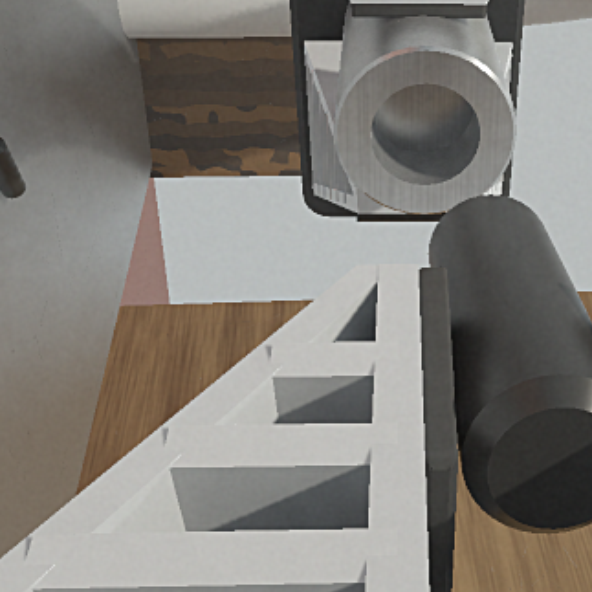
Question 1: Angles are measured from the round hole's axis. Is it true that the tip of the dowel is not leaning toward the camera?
Yes

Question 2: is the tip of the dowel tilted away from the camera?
yes

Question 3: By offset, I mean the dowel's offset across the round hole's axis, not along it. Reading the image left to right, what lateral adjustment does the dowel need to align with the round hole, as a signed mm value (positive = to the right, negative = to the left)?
-4.3 mm

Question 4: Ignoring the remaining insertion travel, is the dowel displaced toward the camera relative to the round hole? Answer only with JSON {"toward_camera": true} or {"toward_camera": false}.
{"toward_camera": true}

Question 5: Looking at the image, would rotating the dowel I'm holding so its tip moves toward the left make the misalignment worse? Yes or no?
Yes
